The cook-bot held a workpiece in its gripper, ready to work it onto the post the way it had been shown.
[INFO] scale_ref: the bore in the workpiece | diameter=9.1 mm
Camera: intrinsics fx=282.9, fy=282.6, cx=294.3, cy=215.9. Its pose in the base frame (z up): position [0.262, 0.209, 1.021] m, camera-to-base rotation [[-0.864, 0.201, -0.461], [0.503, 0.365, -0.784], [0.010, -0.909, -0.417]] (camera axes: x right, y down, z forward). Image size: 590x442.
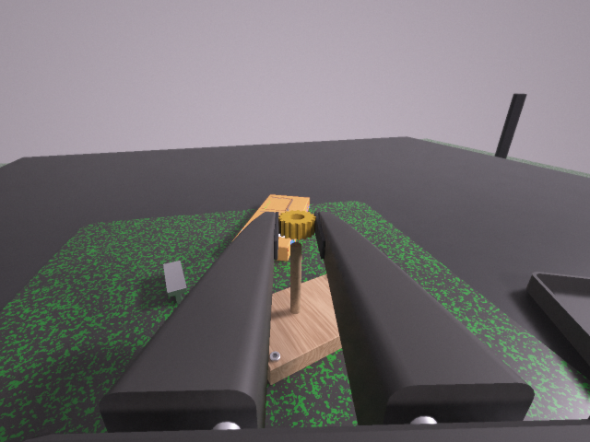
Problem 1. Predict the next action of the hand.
Swing the workpiece's top 2° closer to the camera, pivoting on its leading end. Move the workpiece 3.0 mm closer to the camera. Then guide it straight on.
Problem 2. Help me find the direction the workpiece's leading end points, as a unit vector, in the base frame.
[0.02, 0.03, -1.00]
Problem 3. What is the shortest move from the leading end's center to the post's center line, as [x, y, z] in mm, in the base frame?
[1.6, 2.5, 0.0]
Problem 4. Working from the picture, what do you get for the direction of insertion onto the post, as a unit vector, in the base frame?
[0.00, 0.00, -1.00]
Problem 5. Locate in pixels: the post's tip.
[296, 244]
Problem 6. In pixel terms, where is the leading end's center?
[296, 231]
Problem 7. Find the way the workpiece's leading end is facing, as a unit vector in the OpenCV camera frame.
[-0.01, 0.92, 0.38]
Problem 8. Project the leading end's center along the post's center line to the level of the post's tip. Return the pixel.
[296, 241]
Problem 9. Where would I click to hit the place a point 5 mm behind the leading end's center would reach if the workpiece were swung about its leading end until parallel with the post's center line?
[296, 224]
